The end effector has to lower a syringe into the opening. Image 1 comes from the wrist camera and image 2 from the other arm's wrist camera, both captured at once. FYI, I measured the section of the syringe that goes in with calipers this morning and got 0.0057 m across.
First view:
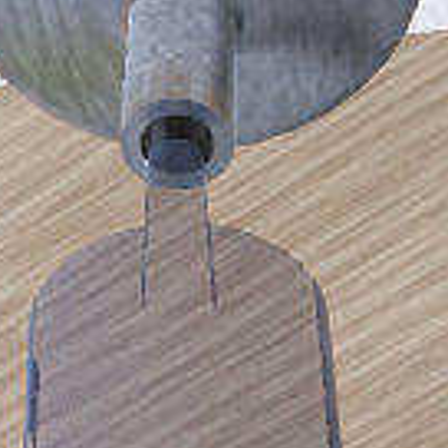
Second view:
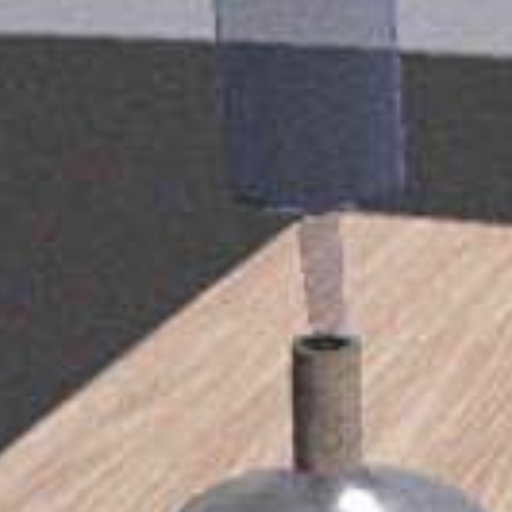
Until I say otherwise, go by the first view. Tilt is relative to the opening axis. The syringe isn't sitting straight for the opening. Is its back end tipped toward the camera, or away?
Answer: Away

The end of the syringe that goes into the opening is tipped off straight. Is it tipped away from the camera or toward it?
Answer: toward

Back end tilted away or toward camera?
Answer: away

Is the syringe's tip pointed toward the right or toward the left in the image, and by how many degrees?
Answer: Toward the left, 2°

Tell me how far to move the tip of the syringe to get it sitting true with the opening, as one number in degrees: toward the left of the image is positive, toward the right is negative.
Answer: -2°

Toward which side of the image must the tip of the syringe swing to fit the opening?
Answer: Right
